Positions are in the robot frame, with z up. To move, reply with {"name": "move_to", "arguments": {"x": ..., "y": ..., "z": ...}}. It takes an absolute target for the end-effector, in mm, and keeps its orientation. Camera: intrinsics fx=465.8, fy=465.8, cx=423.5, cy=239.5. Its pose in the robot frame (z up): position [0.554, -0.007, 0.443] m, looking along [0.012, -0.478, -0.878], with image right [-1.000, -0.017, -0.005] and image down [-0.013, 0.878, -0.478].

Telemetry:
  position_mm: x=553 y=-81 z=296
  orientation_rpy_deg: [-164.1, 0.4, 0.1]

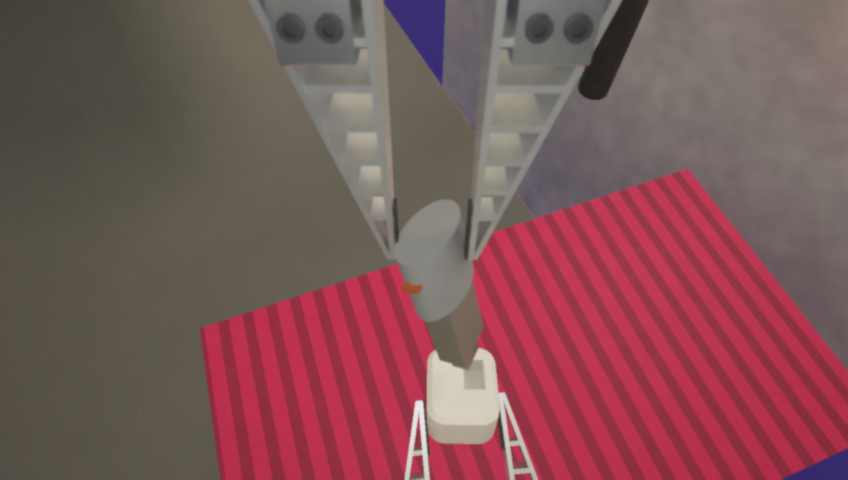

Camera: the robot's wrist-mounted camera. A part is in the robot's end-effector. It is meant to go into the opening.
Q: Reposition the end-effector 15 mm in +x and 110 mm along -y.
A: {"name": "move_to", "arguments": {"x": 568, "y": -191, "z": 296}}
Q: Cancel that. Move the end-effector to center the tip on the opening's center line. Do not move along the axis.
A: {"name": "move_to", "arguments": {"x": 549, "y": -82, "z": 296}}
